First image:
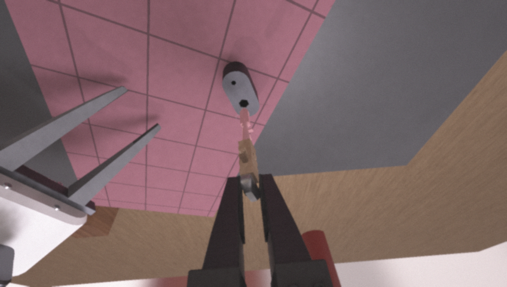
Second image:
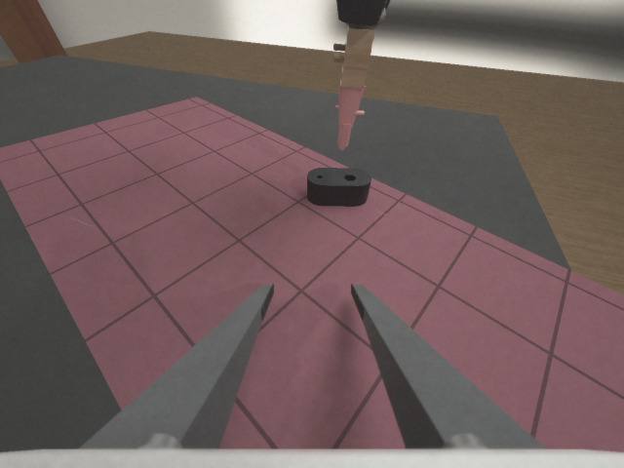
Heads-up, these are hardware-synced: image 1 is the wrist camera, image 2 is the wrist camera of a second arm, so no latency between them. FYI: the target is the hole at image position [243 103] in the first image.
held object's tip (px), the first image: [244, 109]
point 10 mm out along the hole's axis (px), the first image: [244, 110]
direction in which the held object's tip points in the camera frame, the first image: [-0.06, -0.75, 0.66]
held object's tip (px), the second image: [342, 149]
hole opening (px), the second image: [350, 177]
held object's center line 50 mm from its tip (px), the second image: [355, 64]
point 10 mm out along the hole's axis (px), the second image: [351, 165]
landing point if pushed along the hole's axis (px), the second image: [338, 175]
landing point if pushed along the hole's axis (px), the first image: [242, 95]
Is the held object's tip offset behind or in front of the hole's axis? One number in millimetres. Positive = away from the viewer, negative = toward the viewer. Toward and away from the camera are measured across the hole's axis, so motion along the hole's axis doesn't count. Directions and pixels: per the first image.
-8.5
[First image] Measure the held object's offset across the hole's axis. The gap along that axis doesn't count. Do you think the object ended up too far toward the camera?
Yes
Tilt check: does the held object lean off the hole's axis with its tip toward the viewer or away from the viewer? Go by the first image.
toward
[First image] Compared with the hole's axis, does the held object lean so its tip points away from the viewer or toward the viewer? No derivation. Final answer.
toward
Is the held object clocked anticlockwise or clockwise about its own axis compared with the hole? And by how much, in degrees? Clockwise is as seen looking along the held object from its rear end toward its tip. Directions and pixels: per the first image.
Hard to tell from this view: somewhere between 15.0° clockwise and 13.0° anticlockwise. A closer look or another angle would help.
